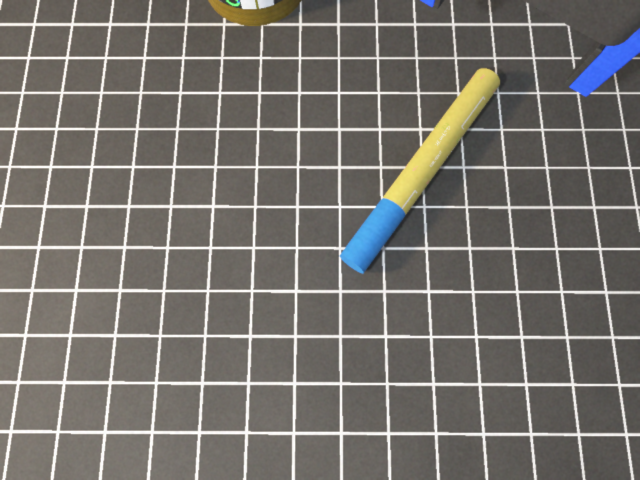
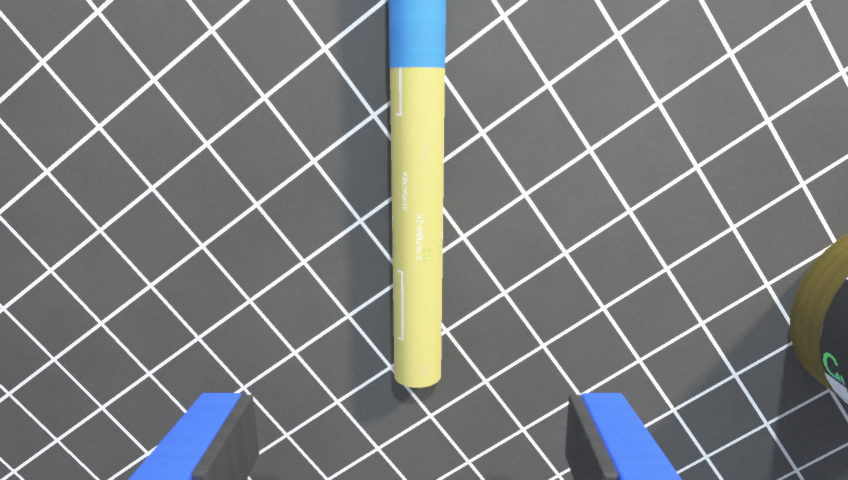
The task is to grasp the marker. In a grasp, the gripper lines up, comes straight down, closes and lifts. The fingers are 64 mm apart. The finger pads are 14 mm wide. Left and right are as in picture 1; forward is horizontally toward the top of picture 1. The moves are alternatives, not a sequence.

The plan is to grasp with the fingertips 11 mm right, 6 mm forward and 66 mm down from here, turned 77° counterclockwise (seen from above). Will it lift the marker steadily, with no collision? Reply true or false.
false

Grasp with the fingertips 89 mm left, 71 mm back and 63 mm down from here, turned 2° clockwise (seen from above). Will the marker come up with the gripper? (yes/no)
no

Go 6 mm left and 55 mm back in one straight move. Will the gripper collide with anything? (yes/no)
no

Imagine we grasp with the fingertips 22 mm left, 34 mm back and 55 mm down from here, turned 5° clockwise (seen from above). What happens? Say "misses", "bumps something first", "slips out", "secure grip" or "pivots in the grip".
misses

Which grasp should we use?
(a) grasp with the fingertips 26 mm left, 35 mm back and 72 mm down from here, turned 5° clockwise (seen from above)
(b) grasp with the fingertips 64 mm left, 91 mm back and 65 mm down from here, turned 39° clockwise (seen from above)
(a)

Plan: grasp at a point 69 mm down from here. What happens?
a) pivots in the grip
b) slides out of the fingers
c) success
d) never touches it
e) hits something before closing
c

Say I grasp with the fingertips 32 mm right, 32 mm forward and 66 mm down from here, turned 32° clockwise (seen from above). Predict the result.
The fingers miss it, and close on air.

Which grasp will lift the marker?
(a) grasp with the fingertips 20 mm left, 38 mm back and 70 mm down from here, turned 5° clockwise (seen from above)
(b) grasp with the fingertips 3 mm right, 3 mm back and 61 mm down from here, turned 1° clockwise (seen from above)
(a)
